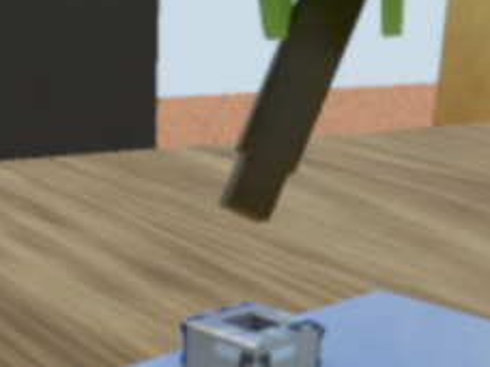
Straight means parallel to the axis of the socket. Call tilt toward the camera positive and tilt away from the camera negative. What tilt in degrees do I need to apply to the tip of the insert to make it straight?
-22°
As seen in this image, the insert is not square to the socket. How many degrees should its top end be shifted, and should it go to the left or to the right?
19 degrees, to the left
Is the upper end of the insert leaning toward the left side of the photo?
No
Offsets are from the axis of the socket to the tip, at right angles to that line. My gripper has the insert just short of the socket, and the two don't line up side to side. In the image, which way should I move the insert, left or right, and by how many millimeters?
Right, 2.3 mm
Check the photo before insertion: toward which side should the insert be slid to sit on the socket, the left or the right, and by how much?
The right, 2.3 mm
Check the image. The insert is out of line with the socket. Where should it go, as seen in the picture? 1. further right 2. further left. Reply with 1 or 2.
1
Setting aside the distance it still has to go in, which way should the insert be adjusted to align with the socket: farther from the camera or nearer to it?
Farther
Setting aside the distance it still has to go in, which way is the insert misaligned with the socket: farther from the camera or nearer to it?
Nearer
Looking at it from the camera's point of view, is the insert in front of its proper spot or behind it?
front
